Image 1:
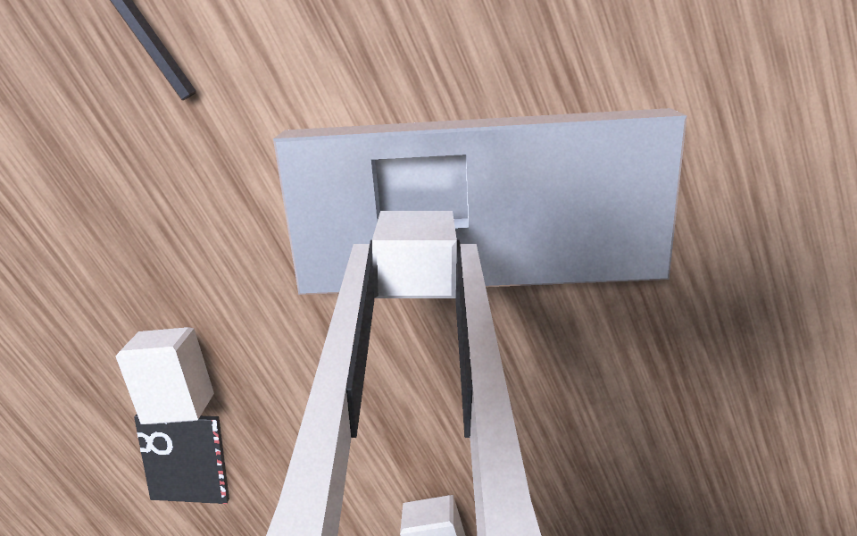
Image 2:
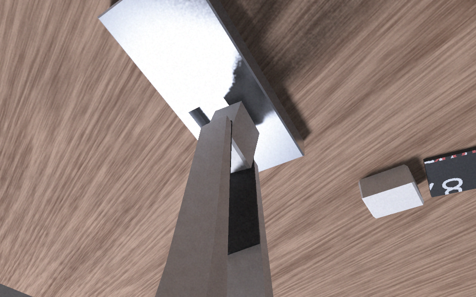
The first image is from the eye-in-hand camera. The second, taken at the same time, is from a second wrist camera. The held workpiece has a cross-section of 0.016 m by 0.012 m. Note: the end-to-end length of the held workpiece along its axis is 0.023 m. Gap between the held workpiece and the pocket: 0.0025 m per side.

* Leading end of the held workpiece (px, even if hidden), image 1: (416, 235)
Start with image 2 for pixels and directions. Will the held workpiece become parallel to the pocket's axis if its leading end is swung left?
Yes
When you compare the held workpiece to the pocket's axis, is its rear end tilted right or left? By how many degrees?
4° left
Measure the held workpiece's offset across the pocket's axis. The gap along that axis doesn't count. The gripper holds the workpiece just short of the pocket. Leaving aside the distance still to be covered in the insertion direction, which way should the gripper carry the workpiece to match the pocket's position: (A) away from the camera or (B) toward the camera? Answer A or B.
A
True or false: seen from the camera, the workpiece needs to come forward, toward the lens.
False
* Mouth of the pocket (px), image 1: (420, 194)
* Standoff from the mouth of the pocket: 2.3 mm
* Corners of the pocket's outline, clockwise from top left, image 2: (188, 112), (221, 95), (248, 134), (216, 147)
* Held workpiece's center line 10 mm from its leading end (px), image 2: (233, 135)
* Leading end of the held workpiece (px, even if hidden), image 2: (238, 120)
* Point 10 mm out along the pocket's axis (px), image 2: (214, 137)
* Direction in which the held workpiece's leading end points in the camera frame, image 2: [0.19, -0.61, 0.77]
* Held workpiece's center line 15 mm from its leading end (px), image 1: (415, 257)
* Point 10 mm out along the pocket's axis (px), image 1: (418, 207)
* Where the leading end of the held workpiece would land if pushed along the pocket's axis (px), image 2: (238, 117)
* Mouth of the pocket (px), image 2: (218, 123)
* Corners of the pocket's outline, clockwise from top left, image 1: (371, 159), (466, 154), (468, 227), (378, 231)
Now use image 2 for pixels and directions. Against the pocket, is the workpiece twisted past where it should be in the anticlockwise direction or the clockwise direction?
clockwise
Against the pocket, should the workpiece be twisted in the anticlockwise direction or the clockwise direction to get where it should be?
anticlockwise
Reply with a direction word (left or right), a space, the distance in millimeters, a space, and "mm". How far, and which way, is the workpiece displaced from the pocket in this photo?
right 7.3 mm
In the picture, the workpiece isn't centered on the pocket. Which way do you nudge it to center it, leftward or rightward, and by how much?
Leftward, 7.3 mm
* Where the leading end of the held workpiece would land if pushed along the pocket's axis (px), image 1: (417, 231)
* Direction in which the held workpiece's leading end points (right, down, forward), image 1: [0.00, -0.35, 0.94]
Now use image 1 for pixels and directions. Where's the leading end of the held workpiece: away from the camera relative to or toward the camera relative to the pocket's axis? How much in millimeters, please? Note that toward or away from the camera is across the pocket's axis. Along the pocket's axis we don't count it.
9.0 mm away
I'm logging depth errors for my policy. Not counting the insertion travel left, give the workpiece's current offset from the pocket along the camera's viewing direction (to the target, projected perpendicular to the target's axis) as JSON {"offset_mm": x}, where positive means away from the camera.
{"offset_mm": 9.0}
